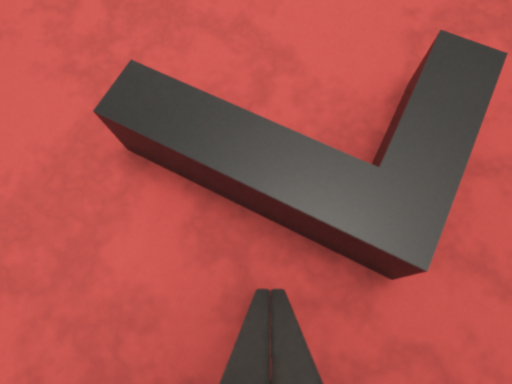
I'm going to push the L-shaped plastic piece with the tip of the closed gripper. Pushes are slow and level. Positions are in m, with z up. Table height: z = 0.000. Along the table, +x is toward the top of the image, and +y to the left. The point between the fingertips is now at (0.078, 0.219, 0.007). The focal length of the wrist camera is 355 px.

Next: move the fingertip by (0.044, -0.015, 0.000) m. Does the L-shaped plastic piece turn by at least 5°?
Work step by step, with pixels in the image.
The push goes from (270, 297) to (308, 173).
In the image, it goes mostly up.
The center of mass is at (318, 156). Projected to the push's height, it's at (315, 165).
The push's line passes through the center of mass.
Pushing up, through the center of mass, slides it with almost no turn.
Answer: No.
